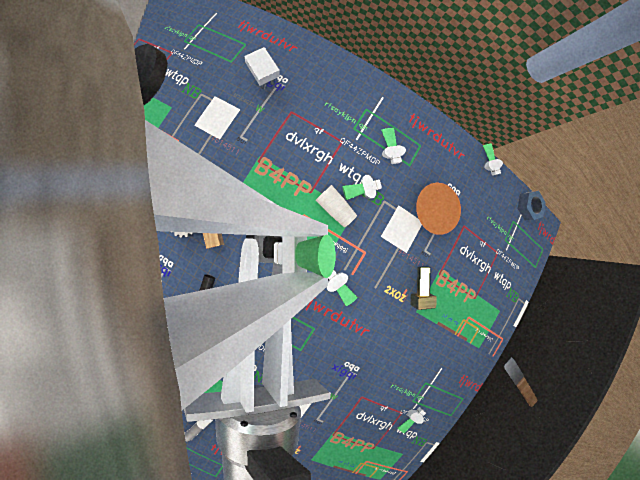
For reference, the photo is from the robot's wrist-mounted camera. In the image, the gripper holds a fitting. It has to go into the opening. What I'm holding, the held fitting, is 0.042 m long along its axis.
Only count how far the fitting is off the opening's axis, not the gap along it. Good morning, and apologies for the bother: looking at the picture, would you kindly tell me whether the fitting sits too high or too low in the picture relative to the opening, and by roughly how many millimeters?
Too low, by 3.0 mm

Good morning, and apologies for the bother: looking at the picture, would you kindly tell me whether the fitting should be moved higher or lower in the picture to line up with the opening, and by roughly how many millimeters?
Higher, by 3.0 mm

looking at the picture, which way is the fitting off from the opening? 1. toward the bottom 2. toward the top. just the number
1

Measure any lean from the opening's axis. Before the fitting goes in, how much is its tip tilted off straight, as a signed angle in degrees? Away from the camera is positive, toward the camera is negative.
+2°

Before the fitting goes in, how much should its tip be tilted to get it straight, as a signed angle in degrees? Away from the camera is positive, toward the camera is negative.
-2°

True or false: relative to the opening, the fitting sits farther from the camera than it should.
False
